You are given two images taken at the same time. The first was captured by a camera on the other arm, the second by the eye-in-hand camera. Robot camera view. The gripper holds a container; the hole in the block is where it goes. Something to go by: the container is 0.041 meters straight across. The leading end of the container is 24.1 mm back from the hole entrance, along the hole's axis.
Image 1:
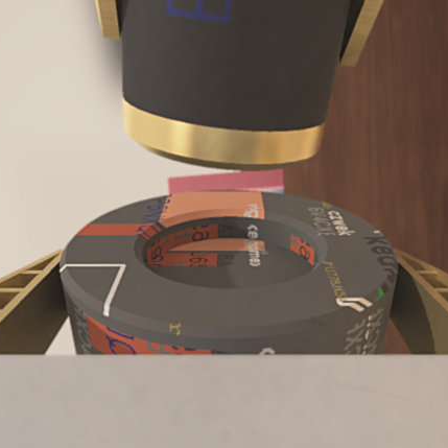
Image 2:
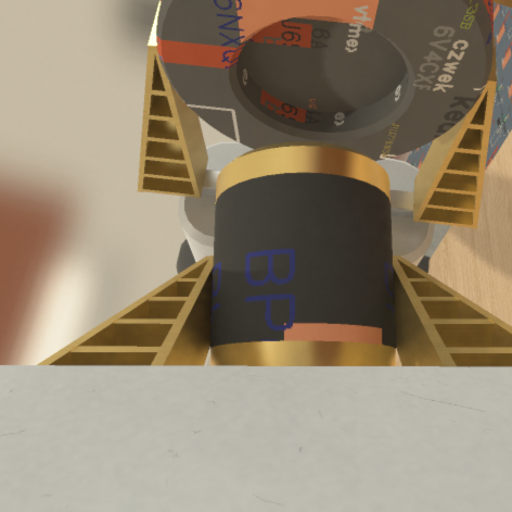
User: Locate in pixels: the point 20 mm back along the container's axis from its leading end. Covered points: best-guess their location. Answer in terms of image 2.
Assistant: (302, 260)
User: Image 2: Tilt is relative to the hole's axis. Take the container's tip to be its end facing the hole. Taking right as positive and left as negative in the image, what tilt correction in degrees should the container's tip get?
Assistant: 6°
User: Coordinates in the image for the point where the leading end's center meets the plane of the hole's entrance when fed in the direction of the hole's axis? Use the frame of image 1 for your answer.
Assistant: (222, 244)
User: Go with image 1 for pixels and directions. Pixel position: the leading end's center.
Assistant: (222, 140)
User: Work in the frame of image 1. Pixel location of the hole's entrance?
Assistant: (230, 241)
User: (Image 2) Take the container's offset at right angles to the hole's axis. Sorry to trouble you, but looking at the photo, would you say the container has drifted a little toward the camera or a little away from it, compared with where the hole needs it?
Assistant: away
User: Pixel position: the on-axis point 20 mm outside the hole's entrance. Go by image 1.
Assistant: (230, 158)
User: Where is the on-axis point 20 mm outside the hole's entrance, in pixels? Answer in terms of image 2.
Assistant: (312, 161)
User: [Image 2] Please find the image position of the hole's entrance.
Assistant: (320, 89)
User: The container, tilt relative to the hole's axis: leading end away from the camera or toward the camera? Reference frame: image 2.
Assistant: toward
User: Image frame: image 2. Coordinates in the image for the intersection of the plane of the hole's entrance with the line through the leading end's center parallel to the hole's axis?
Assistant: (312, 93)
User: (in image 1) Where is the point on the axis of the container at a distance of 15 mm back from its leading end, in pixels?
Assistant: (229, 64)
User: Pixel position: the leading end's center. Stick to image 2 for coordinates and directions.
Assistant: (302, 179)
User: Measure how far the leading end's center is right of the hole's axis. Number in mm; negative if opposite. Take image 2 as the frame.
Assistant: -1.9
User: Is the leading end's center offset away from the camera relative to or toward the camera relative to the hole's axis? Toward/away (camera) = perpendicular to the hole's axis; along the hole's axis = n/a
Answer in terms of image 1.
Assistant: toward
